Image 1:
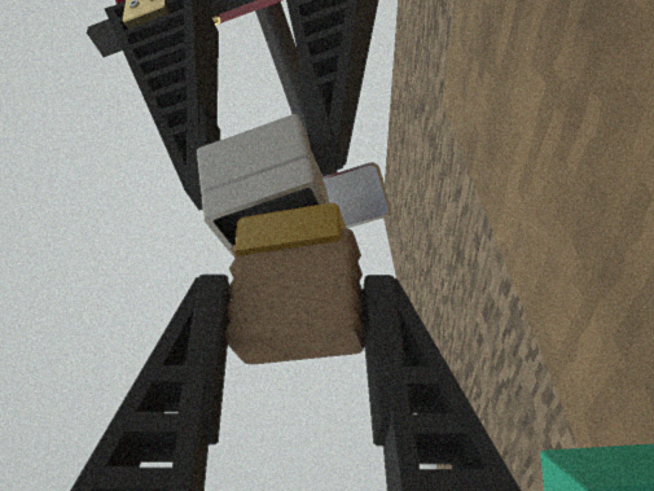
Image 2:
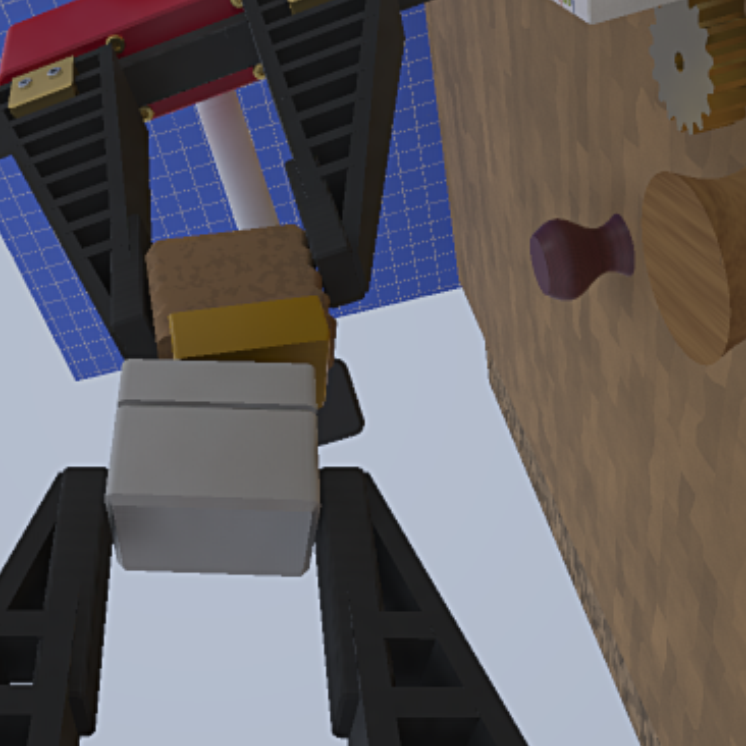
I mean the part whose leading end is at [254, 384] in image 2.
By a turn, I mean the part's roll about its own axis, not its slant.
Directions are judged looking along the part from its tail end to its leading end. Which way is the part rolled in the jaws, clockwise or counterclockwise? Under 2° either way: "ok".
counterclockwise
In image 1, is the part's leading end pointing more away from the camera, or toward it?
away
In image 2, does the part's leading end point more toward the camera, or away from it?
toward
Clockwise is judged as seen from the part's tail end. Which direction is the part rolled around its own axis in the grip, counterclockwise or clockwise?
counterclockwise
